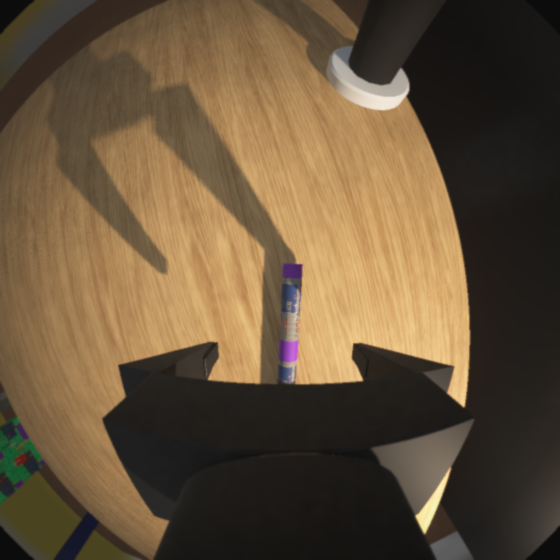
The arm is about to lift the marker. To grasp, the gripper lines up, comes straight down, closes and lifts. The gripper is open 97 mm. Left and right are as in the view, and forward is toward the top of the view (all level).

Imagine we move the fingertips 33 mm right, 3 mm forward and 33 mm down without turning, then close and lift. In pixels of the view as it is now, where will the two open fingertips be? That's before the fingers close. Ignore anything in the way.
(267, 334) and (376, 332)

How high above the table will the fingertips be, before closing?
6 mm

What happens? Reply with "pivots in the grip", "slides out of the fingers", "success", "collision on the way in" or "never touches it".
success
